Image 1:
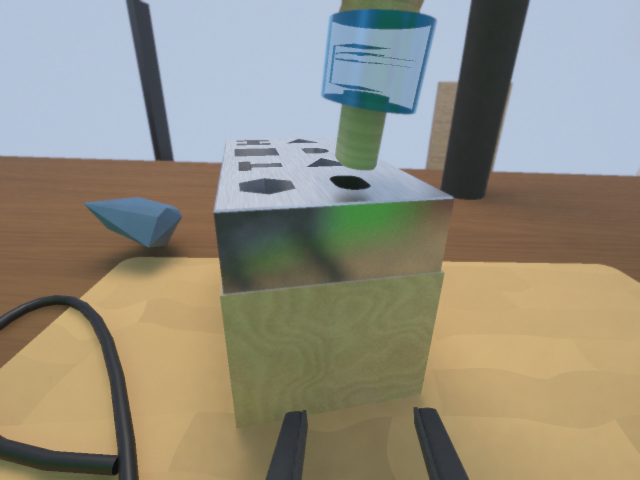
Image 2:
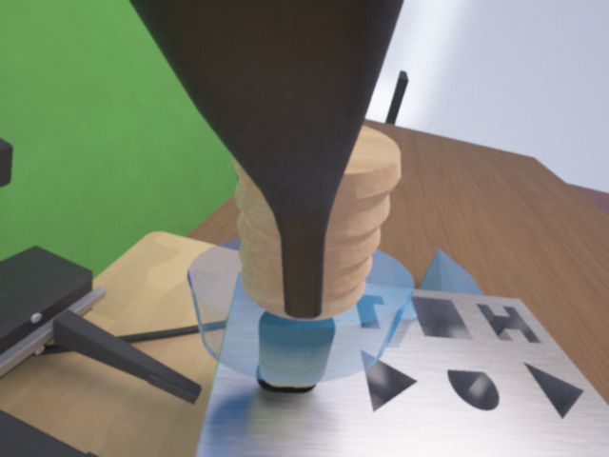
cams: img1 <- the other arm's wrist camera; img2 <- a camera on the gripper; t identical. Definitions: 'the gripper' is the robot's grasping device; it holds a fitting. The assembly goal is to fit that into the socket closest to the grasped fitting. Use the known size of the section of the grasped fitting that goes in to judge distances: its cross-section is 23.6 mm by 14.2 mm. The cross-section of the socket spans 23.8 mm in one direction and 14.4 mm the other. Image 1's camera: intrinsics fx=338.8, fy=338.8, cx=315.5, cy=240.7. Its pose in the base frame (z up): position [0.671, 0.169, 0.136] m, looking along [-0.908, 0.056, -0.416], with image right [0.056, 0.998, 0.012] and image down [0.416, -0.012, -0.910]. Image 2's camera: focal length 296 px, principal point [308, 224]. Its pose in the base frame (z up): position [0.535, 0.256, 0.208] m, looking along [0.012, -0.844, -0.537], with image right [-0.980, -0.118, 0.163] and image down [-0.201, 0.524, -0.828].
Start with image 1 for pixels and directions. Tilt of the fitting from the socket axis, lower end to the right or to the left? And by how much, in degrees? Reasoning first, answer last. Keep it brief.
Lower end at [354, 162]
50 mm back along its center line: [378, 18]
If it were straight, that would be at [363, 18]
The difference has a component of 14.9 px to the right
At about 2.91 px/mm, that's 14.9 / 2.91 = 5.1 mm
Its upper end leans asin(5.1 / 50) = 6° that way, so its lower end points to the left
=> left, 6°
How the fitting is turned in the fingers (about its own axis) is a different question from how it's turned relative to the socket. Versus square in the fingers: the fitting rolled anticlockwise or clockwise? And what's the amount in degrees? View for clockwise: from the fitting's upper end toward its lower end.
anticlockwise, 5°
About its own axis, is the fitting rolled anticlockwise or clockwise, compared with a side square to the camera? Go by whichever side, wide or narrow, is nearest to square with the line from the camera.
anticlockwise
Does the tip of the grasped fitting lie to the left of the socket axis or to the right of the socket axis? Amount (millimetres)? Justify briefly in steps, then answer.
Lower end at [354, 162], socket at [349, 182]
Gap along the axis ≈ 7.9 mm
Pushed straight in, it lands at [353, 181]
Its miss has a component of 4.0 px to the right
Scale that way ≈ 2.4 px/mm
Offset = 4.0 / 2.4 = 1.7 mm
=> right, 1.7 mm
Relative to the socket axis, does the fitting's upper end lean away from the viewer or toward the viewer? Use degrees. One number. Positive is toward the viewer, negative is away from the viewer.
+2
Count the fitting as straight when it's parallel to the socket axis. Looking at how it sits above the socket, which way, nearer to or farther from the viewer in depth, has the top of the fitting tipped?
Toward the viewer
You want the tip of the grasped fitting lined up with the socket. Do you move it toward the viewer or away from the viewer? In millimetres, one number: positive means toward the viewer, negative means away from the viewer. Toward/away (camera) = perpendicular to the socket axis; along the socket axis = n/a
+1.4
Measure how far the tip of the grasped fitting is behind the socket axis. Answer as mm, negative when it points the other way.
+1.4
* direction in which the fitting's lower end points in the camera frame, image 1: [-0.11, 0.88, 0.46]
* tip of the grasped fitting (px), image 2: [292, 367]
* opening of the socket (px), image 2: [287, 373]
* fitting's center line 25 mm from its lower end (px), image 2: [297, 327]
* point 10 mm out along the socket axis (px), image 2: [290, 358]
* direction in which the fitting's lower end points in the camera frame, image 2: [-0.09, 0.79, 0.61]
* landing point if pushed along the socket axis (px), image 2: [289, 379]
